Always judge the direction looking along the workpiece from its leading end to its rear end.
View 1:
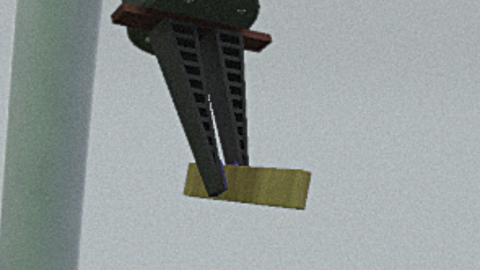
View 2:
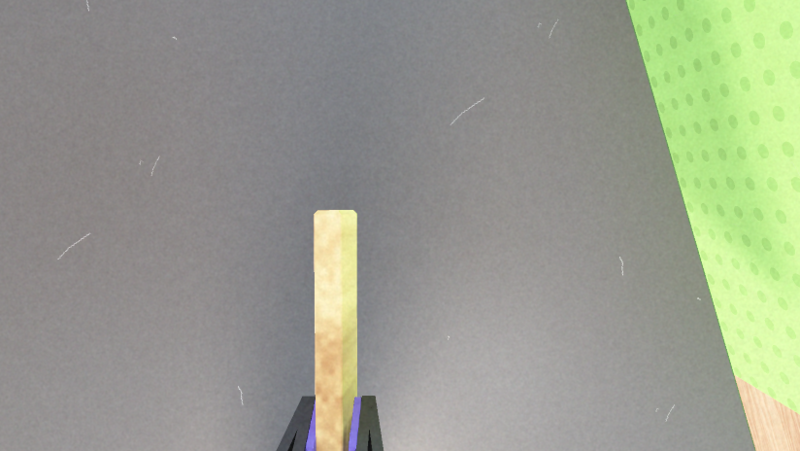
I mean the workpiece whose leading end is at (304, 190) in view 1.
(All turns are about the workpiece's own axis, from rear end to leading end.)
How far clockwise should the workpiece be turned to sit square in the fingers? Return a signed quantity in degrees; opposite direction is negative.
-7
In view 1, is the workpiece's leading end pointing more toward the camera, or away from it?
toward
